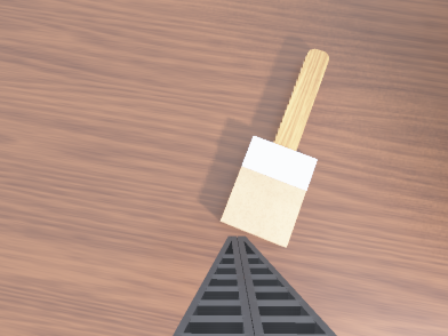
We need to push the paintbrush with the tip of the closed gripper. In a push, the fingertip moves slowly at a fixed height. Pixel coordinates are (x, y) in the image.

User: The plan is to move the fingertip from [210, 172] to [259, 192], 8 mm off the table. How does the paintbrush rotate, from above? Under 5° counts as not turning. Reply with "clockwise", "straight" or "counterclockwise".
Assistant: counterclockwise
